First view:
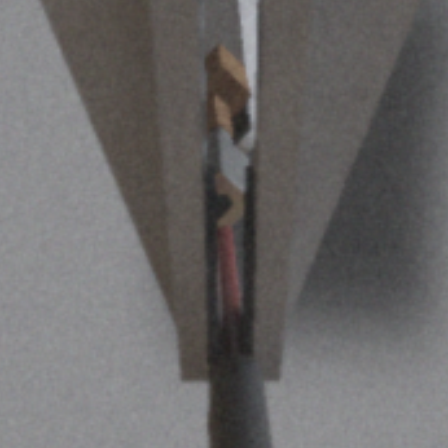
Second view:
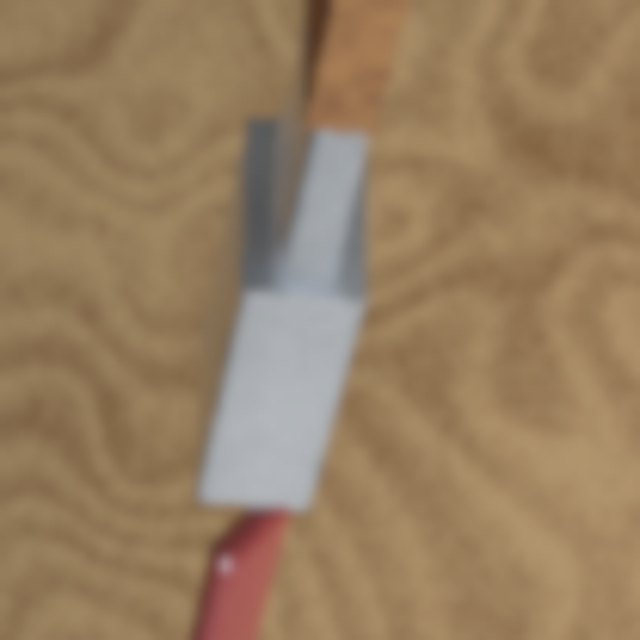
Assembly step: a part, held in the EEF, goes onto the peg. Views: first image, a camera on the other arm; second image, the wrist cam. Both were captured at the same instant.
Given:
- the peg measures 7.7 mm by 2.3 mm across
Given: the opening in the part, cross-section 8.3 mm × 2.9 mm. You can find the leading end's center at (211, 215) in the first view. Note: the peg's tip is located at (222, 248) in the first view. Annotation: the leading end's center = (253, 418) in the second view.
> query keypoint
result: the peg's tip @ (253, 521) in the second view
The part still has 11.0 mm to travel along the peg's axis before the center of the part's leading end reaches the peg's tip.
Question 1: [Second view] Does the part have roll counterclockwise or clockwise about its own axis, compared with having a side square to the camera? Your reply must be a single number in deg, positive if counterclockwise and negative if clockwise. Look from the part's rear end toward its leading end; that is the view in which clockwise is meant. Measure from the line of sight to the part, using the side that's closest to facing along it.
11
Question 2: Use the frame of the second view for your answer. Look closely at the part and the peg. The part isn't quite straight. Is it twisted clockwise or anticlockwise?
anticlockwise
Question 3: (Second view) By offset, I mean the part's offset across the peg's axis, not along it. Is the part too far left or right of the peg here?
left
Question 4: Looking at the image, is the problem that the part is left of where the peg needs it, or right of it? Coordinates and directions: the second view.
It's left of it.
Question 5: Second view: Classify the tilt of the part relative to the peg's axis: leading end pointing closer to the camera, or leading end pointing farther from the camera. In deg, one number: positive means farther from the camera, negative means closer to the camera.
0
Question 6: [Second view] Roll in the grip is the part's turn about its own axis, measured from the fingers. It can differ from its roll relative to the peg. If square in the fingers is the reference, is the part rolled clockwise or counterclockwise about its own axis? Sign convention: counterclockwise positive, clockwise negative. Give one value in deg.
1
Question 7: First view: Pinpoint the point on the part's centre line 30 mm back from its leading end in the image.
(207, 155)
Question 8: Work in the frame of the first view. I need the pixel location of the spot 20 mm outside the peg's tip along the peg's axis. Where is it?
(217, 200)
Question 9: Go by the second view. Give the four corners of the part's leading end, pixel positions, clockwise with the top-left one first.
(200, 329), (310, 338), (310, 512), (192, 503)
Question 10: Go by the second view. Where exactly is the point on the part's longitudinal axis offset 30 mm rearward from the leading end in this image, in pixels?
(329, 102)
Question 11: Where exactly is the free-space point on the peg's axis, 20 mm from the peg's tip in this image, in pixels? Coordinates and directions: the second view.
(299, 336)
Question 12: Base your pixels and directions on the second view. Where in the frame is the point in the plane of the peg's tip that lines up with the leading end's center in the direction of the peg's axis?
(229, 516)
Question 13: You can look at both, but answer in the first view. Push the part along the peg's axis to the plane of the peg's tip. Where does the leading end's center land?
(213, 242)
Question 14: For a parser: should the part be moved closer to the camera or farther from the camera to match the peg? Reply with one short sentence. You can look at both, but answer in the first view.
It should be moved farther from the camera.
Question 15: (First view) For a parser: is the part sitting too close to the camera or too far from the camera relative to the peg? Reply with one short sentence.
It is too close to the camera.
